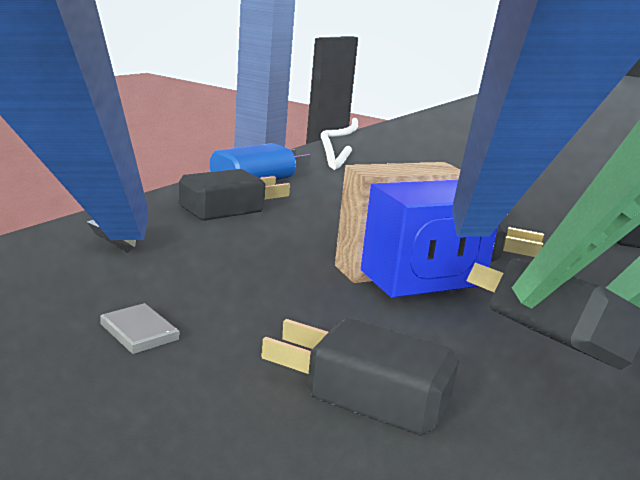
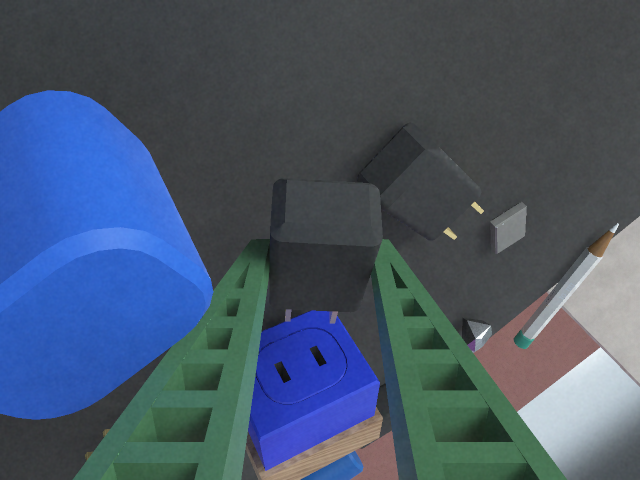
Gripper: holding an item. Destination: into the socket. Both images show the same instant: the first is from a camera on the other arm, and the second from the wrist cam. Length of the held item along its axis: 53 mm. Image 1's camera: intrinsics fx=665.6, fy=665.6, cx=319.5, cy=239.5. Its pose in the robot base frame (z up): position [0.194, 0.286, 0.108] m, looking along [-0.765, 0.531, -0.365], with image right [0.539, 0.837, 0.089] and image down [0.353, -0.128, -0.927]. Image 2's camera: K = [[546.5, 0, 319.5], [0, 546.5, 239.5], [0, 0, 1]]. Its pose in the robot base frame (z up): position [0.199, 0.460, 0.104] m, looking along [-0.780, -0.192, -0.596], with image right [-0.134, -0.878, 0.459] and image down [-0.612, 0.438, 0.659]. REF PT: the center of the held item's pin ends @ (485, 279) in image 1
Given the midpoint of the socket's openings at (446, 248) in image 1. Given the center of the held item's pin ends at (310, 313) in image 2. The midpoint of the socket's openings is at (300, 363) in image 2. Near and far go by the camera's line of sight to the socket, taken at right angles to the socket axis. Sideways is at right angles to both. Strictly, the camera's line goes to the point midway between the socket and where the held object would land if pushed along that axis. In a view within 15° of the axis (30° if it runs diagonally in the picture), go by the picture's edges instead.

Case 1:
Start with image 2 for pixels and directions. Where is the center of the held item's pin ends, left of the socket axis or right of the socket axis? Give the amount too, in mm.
4 mm right

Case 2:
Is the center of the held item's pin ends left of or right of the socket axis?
right

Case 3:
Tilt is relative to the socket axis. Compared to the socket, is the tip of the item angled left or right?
Left.

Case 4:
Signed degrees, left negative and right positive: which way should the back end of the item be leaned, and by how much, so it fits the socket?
-4°

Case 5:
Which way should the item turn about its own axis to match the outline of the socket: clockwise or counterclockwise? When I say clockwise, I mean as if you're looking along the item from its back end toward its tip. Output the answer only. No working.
counterclockwise

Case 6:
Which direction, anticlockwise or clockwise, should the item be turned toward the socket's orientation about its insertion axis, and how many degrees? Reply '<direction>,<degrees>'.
anticlockwise,27

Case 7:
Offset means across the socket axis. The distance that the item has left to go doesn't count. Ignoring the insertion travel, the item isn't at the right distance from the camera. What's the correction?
Bring it closer to the camera.

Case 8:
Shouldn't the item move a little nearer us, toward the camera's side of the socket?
Yes

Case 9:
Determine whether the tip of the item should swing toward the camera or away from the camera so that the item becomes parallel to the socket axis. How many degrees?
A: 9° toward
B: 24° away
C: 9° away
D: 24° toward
A

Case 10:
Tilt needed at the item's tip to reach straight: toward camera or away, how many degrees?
Toward, 9°
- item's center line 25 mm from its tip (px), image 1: (541, 301)
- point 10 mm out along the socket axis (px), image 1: (463, 259)
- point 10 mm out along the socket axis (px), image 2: (299, 347)
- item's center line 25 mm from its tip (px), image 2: (317, 269)
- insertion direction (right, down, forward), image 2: [0.00, 0.67, 0.74]
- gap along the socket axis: 27 mm
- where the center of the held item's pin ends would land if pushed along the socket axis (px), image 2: (311, 360)
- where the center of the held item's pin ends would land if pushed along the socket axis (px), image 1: (438, 247)

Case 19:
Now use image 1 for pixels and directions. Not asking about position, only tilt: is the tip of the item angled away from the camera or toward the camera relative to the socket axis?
away

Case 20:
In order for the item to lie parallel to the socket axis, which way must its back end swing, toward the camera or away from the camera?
away
